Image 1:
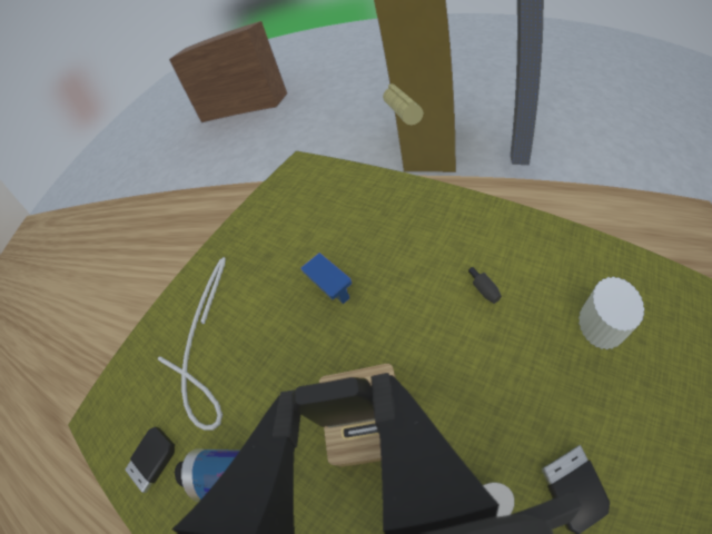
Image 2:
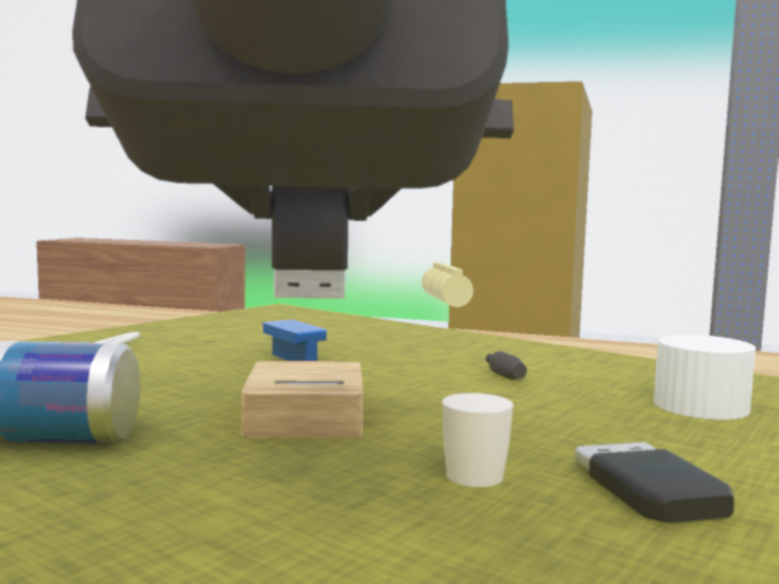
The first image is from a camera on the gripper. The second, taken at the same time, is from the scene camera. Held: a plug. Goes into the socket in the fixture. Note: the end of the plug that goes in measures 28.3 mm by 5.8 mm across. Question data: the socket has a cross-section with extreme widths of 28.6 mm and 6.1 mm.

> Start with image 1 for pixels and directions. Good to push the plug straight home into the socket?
Yes. It's lined up and straight, so slide it straight in.
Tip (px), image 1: (354, 418)
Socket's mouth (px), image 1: (367, 429)
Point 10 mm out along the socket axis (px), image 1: (364, 426)
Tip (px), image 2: (309, 297)
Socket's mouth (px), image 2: (309, 382)
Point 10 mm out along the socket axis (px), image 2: (309, 358)
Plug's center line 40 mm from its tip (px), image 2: (310, 196)
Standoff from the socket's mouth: 35 mm
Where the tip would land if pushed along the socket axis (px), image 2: (309, 382)
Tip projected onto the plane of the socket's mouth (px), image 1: (367, 429)
